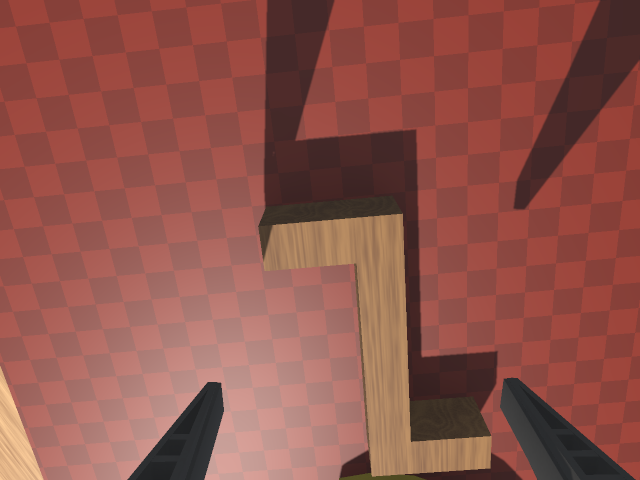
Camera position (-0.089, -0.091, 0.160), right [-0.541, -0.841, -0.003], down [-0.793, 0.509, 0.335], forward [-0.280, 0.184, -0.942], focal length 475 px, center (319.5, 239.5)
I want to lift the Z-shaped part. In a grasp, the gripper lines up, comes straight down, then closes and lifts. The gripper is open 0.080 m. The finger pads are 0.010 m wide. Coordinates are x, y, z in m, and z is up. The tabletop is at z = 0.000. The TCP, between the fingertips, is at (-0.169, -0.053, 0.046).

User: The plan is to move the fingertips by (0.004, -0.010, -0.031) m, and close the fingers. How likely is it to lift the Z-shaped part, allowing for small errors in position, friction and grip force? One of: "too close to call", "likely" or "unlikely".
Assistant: likely

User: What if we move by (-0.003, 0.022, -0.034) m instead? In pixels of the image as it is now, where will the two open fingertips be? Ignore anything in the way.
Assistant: (197, 369) and (417, 366)

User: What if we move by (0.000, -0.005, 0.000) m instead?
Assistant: (236, 388) and (516, 385)

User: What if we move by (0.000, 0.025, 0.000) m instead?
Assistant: (154, 434) and (423, 430)

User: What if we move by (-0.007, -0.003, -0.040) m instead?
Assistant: (261, 337) and (478, 334)

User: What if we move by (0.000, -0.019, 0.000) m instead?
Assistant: (275, 366) and (561, 362)

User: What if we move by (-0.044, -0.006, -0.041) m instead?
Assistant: (323, 401) and (528, 398)

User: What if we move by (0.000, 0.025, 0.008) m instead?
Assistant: (147, 453) and (431, 450)
